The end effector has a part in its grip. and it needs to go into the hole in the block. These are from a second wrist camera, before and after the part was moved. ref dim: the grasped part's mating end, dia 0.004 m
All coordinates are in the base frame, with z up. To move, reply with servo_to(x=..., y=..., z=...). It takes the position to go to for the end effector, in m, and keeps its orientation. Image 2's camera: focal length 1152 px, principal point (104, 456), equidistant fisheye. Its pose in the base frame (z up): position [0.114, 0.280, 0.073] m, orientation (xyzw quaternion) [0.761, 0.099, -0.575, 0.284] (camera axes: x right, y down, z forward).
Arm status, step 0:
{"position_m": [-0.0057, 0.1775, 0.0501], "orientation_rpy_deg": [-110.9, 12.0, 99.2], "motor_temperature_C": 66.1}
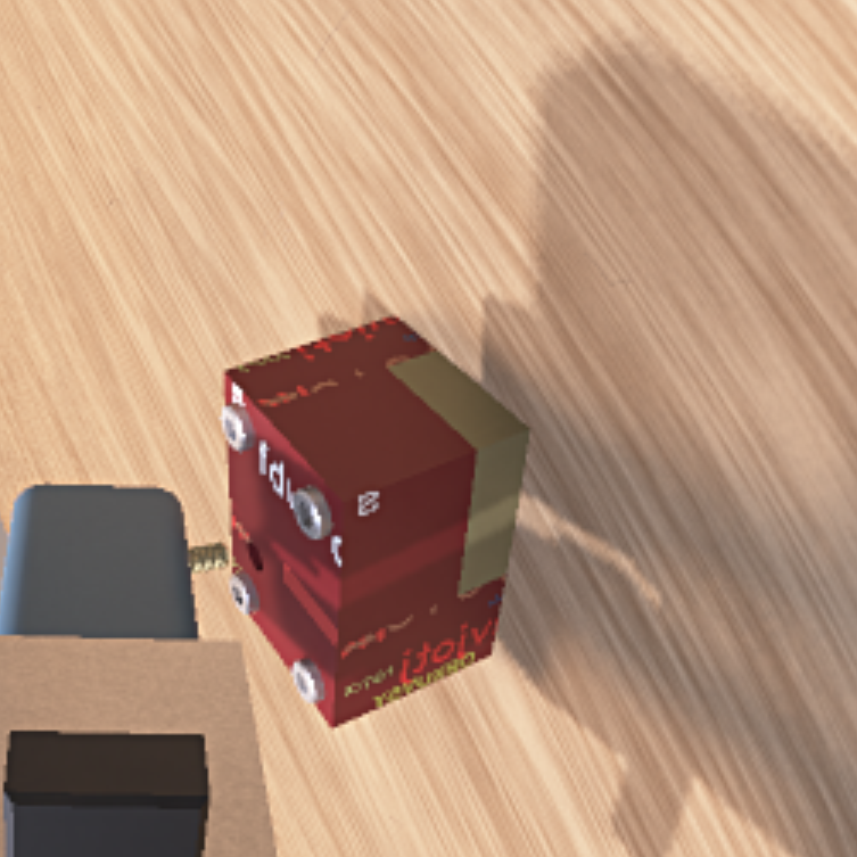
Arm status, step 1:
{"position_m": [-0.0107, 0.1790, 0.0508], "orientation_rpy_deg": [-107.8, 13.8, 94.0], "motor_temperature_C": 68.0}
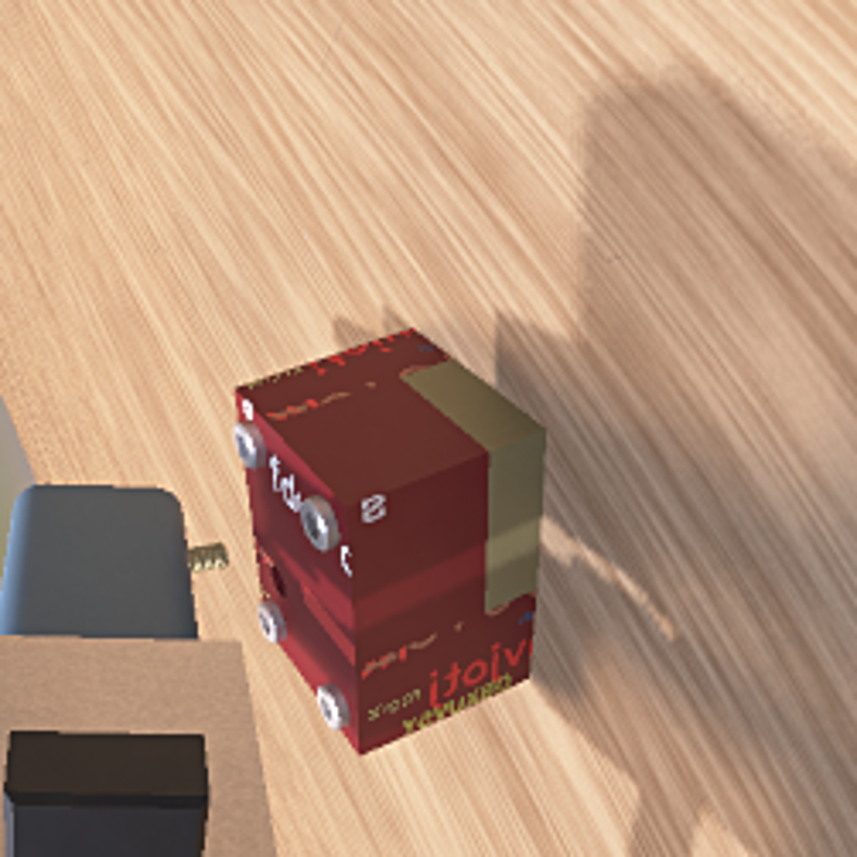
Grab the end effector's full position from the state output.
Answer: [-0.0107, 0.1790, 0.0508]
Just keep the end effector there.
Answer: servo_to(x=-0.0107, y=0.1790, z=0.0508)
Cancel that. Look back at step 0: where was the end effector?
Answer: [-0.0057, 0.1775, 0.0501]
